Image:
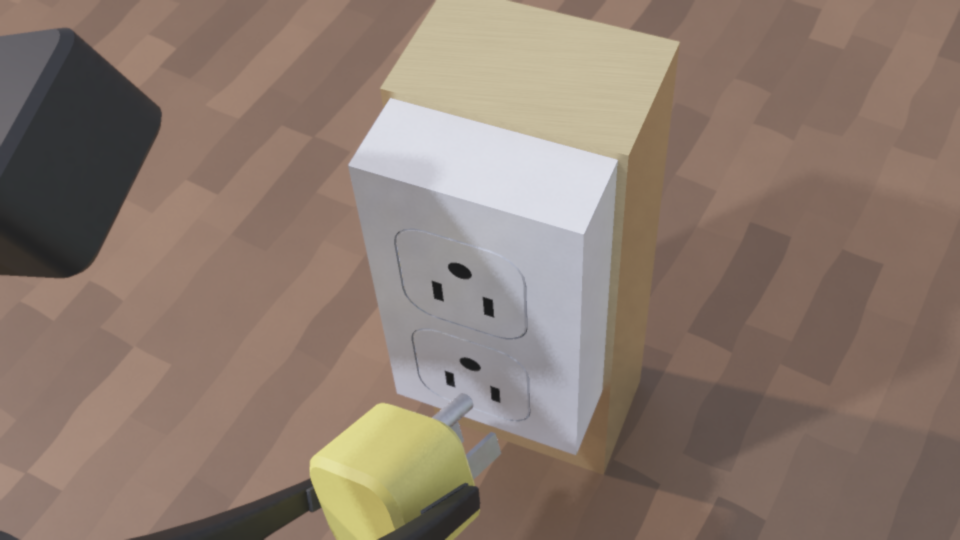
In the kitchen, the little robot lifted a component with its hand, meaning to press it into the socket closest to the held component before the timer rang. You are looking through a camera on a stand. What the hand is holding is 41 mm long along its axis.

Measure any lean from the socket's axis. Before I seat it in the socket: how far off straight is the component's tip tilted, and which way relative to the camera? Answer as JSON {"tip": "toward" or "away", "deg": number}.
{"tip": "away", "deg": 9}
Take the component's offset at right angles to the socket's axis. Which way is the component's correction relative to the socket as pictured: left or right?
Left
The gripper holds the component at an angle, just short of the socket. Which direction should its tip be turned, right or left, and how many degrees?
Left, 20 degrees
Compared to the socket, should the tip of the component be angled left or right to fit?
Left.
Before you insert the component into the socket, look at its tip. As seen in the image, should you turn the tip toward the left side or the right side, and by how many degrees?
The left side, 20 degrees
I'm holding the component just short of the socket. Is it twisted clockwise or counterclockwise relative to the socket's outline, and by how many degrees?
Counterclockwise, 23 degrees.
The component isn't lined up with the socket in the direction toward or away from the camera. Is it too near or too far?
Too near
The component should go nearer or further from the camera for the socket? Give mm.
Further, 1.4 mm.
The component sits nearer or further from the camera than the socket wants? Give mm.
Nearer, 1.4 mm.
